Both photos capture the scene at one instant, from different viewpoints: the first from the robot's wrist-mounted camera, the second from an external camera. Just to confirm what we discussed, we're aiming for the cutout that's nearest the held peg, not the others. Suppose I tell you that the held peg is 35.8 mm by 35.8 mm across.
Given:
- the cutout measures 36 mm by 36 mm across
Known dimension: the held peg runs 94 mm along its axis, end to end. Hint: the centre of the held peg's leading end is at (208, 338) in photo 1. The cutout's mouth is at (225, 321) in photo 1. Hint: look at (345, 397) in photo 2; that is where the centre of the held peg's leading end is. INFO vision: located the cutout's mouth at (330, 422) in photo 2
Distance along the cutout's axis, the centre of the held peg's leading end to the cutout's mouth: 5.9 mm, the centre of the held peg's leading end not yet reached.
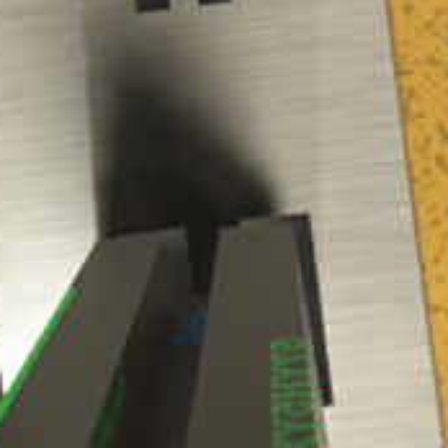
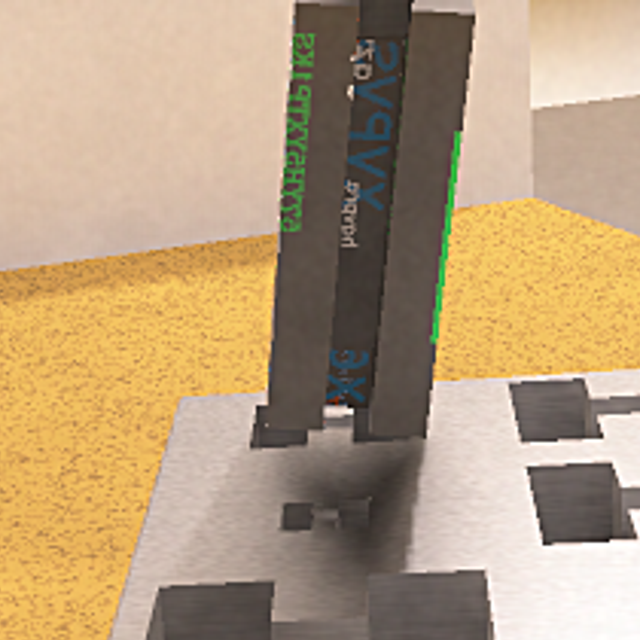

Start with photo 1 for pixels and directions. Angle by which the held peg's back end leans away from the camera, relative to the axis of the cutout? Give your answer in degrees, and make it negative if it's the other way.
-11
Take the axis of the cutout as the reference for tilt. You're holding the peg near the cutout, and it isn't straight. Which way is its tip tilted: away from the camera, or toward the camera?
away
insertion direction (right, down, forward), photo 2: [0.08, 0.91, 0.40]
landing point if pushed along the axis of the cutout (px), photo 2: (346, 422)
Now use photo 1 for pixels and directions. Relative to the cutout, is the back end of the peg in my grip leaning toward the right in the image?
No
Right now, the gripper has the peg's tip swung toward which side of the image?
Right
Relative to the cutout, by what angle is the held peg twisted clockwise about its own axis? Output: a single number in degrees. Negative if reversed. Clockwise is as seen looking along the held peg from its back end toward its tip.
-1
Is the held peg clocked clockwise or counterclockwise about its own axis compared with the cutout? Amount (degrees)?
counterclockwise, 1°
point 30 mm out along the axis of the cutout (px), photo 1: (250, 444)
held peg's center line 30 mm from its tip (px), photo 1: (194, 434)
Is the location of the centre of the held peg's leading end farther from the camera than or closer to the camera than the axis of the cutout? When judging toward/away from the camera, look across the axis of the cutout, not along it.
closer
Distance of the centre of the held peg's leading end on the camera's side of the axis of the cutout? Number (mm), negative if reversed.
1
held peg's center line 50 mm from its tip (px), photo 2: (364, 188)
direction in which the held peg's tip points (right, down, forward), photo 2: [-0.06, 0.82, 0.56]
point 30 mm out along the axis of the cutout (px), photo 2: (322, 293)
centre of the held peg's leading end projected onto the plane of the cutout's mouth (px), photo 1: (204, 318)
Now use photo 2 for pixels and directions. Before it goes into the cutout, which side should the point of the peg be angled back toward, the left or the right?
It should be angled back toward the right.
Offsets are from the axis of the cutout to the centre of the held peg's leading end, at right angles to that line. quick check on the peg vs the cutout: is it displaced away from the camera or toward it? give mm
toward the camera, 1 mm
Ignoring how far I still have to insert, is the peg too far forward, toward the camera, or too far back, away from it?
It's too far forward.
